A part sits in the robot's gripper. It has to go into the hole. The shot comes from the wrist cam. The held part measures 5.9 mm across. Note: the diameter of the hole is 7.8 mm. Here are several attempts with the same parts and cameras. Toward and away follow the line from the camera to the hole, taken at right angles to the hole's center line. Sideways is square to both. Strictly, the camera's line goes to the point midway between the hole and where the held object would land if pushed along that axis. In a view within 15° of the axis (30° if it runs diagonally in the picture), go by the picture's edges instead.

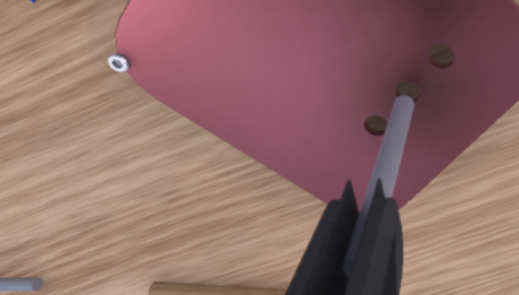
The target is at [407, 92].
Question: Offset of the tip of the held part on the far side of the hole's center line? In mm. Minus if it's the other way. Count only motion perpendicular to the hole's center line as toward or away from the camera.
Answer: 0.0

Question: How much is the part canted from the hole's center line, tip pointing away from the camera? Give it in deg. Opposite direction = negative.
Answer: 0

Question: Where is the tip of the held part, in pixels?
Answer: [404, 103]

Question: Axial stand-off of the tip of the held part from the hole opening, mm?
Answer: 7.4 mm

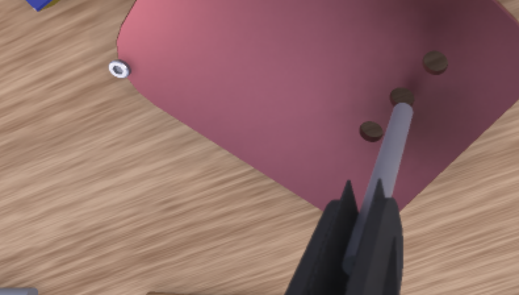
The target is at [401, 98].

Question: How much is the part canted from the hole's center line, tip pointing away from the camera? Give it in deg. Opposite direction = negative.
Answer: 1

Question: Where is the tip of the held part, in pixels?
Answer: [403, 111]

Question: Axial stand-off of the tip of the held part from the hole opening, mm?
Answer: 9.1 mm

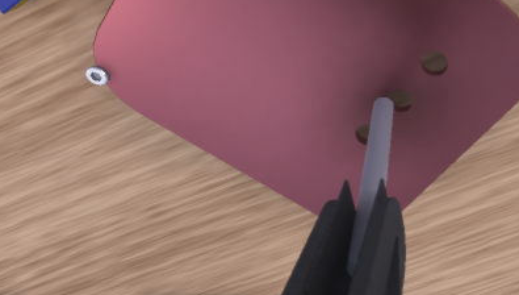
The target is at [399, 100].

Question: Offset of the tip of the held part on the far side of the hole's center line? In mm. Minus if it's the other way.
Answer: 1.5

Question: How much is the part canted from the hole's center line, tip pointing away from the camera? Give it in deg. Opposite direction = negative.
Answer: 2

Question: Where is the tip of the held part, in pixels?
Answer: [383, 105]

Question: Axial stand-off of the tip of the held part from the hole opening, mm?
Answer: 3.0 mm

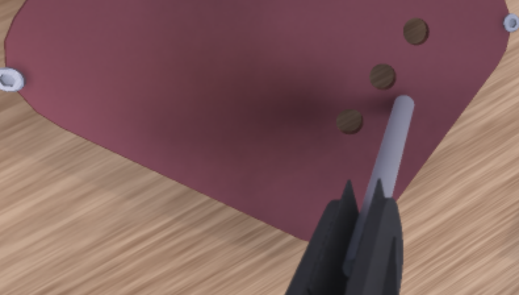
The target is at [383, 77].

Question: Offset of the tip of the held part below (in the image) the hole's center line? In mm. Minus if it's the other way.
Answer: 8.3

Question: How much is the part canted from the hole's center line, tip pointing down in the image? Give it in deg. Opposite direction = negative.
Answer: -13

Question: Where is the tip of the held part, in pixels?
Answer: [404, 103]

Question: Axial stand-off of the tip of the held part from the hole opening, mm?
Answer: 1.6 mm

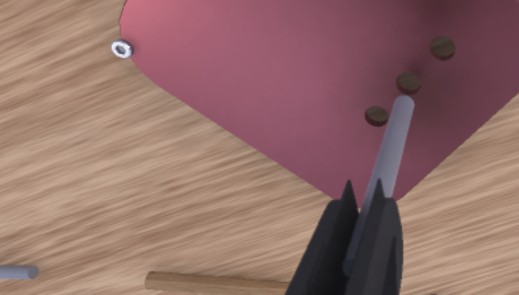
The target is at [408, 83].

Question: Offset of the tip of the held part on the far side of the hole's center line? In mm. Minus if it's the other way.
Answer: 1.4

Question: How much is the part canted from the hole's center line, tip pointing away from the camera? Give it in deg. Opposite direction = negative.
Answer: 0

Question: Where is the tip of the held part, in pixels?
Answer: [404, 103]

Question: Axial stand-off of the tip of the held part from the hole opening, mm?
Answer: 10.7 mm
